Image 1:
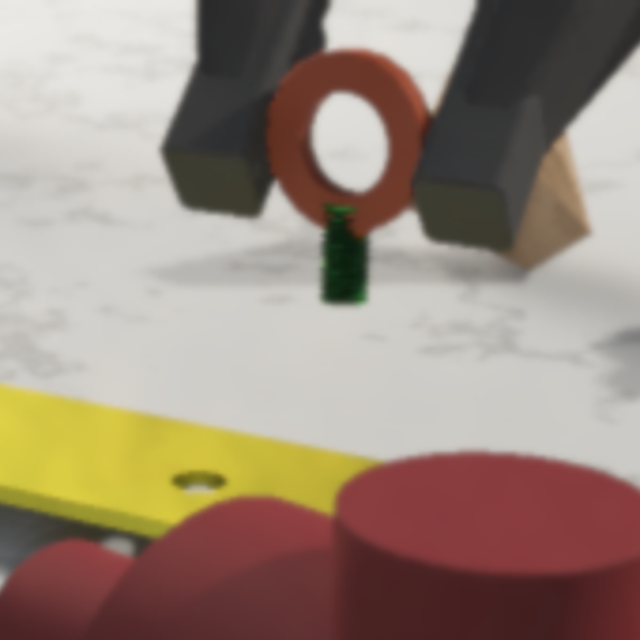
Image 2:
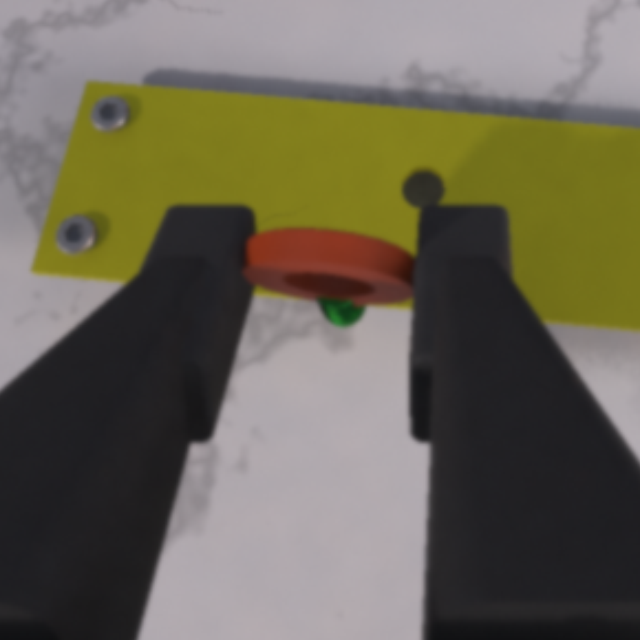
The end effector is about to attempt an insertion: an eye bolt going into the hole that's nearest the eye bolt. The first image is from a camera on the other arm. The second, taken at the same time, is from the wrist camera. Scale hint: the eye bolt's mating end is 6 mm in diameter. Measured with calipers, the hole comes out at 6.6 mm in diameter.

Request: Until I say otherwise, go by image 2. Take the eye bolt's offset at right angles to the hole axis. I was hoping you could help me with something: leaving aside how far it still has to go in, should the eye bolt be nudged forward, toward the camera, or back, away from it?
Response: back
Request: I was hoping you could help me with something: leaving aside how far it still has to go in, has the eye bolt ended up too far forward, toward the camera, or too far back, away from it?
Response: forward
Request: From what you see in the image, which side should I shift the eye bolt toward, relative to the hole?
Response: The right
